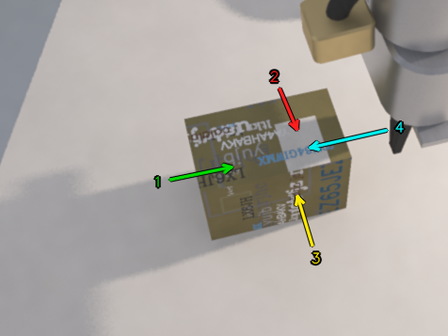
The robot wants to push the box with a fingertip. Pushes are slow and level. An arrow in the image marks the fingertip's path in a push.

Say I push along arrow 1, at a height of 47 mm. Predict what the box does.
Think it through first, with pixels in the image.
The push goes from (170, 179) to (231, 167).
In the image, it goes mostly right.
The center of mass is at (268, 165). Projected to the push's height, it's at (268, 159).
The push's line passes through the center of mass.
Pushing right, through the center of mass, slides it with almost no turn.
Answer: It slides along with almost no turn.
